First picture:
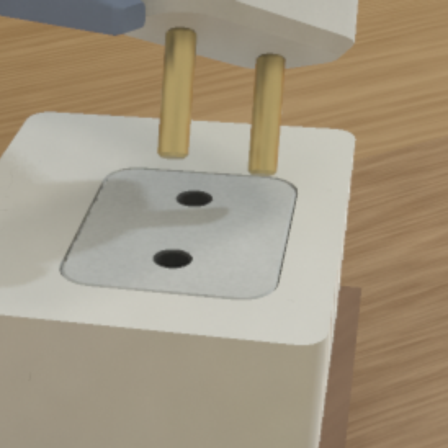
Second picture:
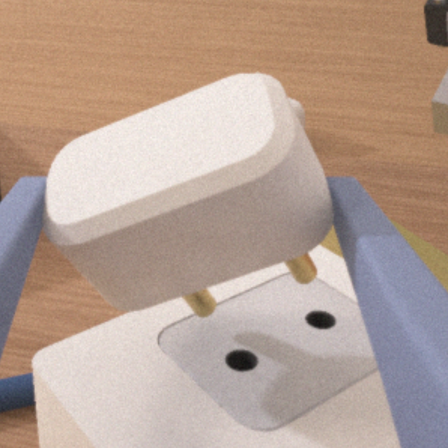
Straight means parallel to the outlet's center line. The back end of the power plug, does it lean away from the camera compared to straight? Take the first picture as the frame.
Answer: Yes

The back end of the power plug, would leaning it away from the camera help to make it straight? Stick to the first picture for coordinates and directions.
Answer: No

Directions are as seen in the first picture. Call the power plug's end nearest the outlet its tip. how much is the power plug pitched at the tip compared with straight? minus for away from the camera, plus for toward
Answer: +32°

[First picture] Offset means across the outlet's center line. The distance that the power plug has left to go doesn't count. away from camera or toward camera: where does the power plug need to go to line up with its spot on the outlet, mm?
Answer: toward camera, 2.3 mm

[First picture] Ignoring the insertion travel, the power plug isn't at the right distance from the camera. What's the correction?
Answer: Bring it closer to the camera.

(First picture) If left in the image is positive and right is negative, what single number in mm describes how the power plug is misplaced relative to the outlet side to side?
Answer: -4.8 mm

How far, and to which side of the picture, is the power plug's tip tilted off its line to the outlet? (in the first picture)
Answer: 2° to the left

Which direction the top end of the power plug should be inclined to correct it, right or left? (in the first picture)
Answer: It should be inclined to the left.
